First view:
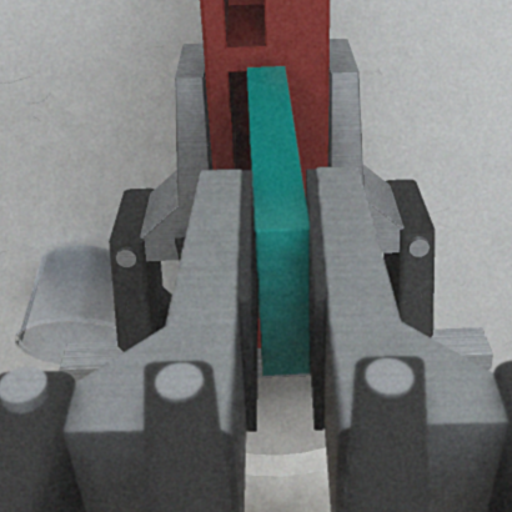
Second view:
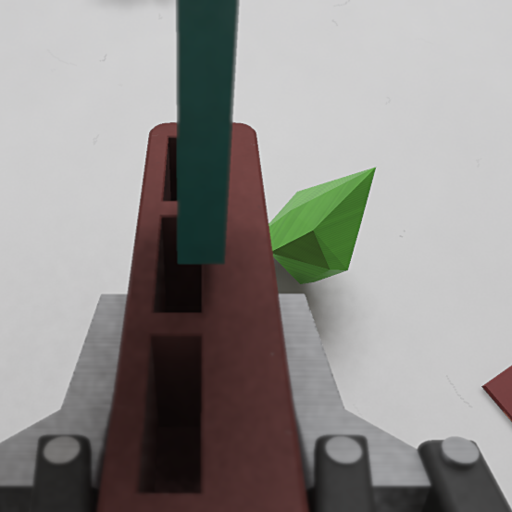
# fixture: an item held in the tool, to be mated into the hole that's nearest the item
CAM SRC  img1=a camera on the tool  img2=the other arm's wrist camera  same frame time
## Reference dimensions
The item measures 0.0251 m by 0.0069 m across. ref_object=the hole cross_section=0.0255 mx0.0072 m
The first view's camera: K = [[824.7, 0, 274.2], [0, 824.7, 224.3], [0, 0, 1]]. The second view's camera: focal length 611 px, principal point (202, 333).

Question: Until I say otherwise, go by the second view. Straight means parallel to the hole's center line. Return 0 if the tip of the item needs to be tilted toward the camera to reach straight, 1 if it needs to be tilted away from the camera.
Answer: 1

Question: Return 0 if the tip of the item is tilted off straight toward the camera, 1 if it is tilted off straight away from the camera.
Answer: 0

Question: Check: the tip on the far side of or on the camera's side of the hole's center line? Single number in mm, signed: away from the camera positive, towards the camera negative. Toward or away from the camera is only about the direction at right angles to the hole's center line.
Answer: 3

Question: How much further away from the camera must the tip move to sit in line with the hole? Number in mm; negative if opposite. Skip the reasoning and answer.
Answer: -3

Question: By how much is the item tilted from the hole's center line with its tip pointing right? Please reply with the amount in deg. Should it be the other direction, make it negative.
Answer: -1
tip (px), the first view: (268, 128)
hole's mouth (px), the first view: (250, 131)
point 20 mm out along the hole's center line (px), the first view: (250, 186)
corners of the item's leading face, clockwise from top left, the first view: (247, 67), (284, 65), (287, 185), (252, 186)
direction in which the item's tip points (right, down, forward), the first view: [-0.05, -0.54, 0.84]
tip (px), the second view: (201, 219)
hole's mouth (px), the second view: (179, 259)
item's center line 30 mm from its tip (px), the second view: (206, 16)
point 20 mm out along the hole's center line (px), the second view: (176, 145)
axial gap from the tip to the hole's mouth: 5 mm
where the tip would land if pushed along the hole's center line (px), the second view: (201, 246)
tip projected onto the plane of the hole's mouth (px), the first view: (267, 115)

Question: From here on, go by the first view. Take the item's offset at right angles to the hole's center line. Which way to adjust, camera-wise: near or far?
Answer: Far.

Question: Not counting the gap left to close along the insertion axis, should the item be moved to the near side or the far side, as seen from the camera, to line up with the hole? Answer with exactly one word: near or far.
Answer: far

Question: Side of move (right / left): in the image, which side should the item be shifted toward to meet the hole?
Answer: Left
